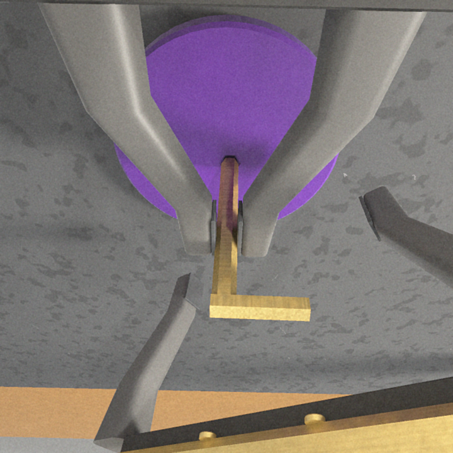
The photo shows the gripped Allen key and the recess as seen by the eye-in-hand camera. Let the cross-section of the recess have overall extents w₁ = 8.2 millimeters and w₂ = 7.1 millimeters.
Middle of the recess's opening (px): (229, 163)
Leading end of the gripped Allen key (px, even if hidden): (229, 163)
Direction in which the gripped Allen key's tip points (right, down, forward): [0.03, -0.73, 0.69]
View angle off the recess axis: 33°
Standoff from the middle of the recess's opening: 1 mm
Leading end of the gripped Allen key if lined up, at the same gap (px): (229, 165)
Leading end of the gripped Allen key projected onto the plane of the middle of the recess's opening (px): (229, 161)
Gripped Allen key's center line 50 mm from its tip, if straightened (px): (227, 246)

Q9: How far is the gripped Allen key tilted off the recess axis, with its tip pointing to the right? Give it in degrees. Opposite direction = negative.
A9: 1
